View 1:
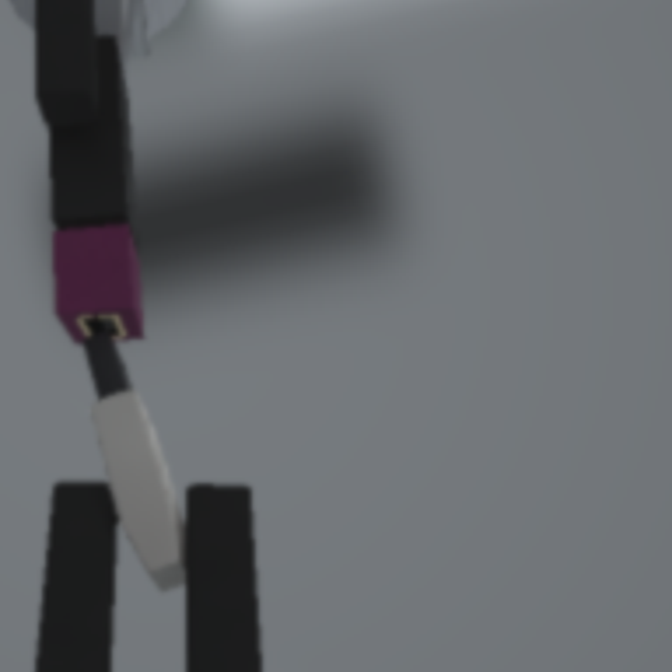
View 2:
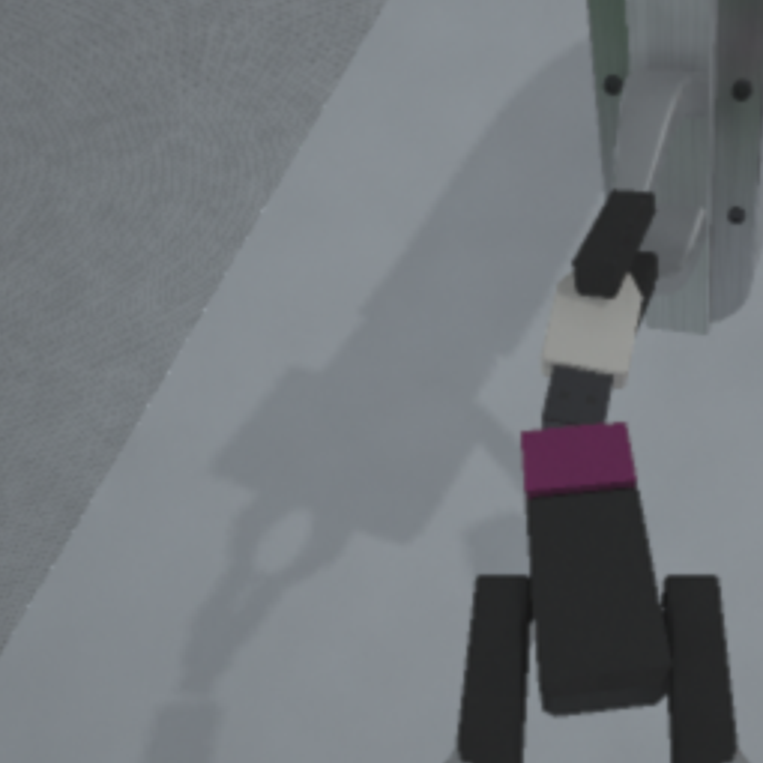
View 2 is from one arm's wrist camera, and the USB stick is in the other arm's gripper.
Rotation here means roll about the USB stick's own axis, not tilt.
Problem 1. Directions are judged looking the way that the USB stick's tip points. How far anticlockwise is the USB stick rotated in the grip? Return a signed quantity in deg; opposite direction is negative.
11.2
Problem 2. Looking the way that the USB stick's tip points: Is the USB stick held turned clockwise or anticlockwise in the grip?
anticlockwise
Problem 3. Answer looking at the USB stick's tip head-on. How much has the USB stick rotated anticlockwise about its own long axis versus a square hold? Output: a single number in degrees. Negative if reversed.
-11.2
